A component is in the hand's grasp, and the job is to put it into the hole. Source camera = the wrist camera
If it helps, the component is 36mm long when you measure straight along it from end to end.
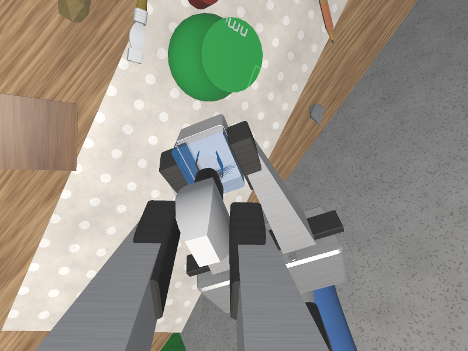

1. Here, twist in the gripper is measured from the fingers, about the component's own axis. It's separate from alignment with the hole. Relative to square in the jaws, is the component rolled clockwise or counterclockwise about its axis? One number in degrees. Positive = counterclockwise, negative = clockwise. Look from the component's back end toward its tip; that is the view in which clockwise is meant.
+21

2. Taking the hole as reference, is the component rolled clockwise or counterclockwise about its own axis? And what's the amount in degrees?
clockwise, 3°

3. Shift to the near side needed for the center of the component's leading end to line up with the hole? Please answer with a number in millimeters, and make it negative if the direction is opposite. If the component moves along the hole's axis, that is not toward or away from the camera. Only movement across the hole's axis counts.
+1.7

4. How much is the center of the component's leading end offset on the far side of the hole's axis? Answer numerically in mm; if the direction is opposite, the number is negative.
+1.7

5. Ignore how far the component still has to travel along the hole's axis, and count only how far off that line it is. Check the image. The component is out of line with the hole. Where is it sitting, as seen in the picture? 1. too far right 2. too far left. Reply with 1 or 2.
1

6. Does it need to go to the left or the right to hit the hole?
left

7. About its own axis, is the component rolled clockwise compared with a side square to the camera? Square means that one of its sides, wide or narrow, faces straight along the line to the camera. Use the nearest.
no

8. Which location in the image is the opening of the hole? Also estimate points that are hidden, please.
(209, 169)

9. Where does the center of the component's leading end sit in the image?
(209, 182)

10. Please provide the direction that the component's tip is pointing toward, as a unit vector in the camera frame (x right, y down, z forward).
[-0.03, -0.50, 0.87]

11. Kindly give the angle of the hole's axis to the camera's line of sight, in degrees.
29°

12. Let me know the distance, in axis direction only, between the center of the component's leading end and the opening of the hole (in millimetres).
6.7 mm

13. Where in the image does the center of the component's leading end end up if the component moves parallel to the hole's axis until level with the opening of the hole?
(210, 173)

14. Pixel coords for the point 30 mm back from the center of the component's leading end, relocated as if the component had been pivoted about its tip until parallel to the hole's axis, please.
(204, 235)
